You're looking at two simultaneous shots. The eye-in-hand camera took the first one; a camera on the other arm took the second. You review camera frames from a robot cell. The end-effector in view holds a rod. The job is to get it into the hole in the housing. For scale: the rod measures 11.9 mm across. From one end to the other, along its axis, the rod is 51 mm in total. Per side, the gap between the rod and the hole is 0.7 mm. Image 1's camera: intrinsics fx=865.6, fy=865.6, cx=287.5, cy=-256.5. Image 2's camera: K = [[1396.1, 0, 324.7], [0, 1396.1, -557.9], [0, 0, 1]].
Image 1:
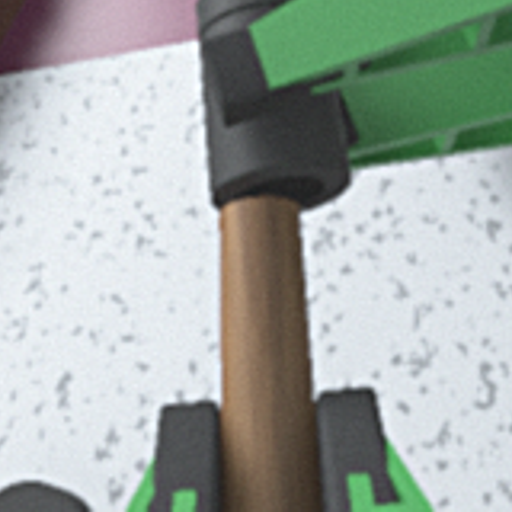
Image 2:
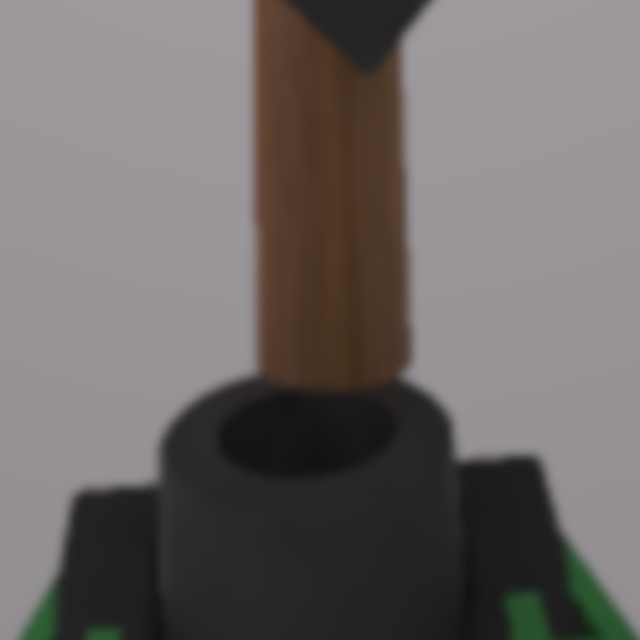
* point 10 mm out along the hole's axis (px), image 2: (299, 278)
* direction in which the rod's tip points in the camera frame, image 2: [0.02, 0.96, -0.26]
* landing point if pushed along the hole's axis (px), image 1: (257, 192)
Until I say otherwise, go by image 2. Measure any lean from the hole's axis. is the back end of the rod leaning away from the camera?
yes
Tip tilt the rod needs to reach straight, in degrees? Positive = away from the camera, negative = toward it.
+4°
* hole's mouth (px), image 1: (282, 194)
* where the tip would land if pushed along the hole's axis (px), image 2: (336, 403)
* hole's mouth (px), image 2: (306, 429)
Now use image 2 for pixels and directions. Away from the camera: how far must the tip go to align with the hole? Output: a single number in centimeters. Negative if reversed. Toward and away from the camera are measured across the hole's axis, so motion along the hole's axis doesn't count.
-0.37
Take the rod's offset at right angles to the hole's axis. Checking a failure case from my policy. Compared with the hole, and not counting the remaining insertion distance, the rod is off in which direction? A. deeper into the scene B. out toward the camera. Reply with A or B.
A
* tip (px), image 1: (259, 213)
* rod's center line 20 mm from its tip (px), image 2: (328, 71)
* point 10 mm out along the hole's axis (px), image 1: (291, 269)
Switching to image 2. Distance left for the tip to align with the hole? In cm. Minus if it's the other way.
0.23
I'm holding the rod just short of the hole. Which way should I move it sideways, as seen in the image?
Left.
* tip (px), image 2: (334, 359)
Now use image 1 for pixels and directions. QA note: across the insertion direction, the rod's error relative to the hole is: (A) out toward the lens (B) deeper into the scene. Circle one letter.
A
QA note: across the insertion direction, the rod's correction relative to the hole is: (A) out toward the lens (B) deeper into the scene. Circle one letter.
B
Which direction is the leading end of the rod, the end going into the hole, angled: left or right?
right
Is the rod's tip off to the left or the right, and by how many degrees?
The right, 4°
